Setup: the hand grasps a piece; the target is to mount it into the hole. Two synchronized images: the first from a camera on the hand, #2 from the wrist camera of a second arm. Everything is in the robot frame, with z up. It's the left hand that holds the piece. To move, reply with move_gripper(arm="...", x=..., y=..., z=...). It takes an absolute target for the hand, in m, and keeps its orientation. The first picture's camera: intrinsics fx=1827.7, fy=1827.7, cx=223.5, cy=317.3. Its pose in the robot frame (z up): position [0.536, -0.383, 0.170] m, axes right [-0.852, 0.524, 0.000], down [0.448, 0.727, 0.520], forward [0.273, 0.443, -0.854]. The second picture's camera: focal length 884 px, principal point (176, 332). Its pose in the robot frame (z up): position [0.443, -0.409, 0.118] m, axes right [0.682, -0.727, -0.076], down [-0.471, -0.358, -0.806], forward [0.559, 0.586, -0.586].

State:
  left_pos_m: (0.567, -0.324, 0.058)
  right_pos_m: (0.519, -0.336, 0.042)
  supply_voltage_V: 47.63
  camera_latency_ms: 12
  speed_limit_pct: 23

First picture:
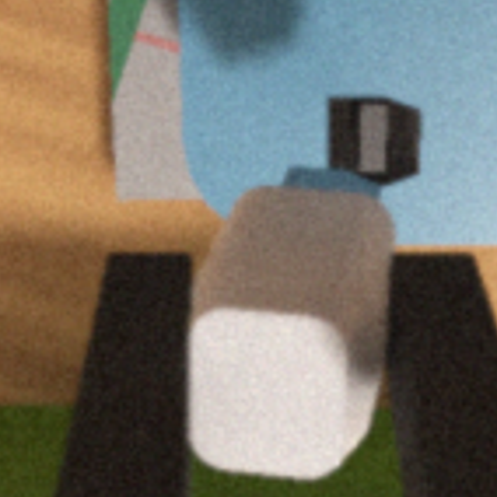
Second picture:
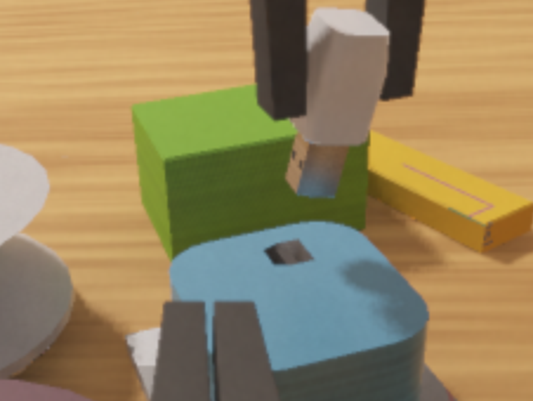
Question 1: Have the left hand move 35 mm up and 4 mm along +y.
move_gripper(arm="left", x=0.567, y=-0.320, z=0.093)
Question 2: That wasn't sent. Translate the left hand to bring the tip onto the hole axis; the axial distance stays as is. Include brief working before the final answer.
Now at (0.567, -0.324, 0.058)
Move by (-0.003, 0.002, 0.000)
x: 0.567 - 0.003 = 0.564
y: -0.324 + 0.002 = -0.322
z: 0.058 + 0.000 = 0.058
So: move_gripper(arm="left", x=0.564, y=-0.322, z=0.058)
